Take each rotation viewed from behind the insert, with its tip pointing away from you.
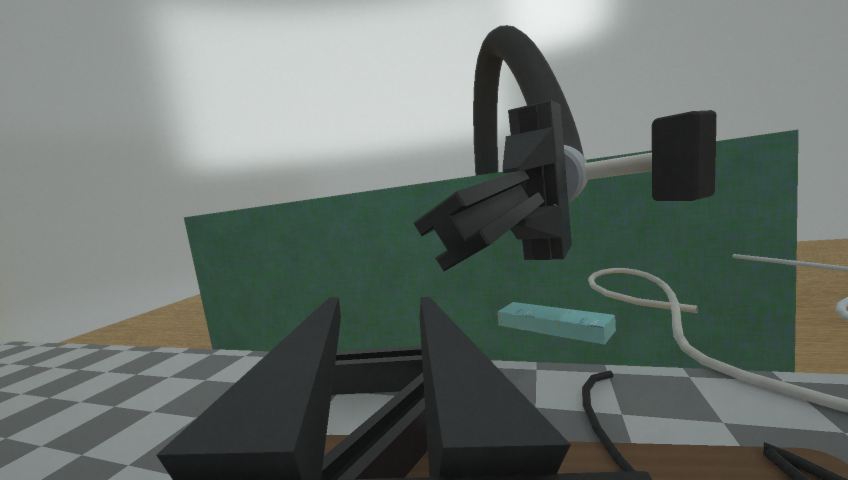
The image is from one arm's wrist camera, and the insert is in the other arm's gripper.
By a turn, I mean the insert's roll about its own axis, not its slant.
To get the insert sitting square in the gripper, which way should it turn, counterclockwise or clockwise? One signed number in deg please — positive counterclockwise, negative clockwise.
27
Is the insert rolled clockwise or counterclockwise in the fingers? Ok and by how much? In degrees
27° clockwise
